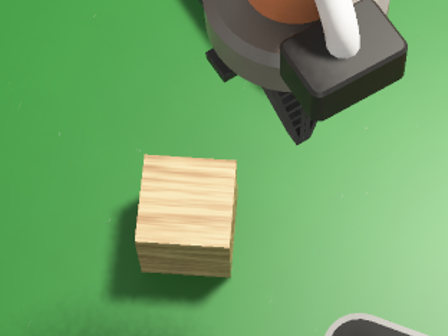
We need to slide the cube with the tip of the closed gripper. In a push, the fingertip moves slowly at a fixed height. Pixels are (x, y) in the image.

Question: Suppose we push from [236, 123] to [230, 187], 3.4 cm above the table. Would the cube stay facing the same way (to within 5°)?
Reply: No.
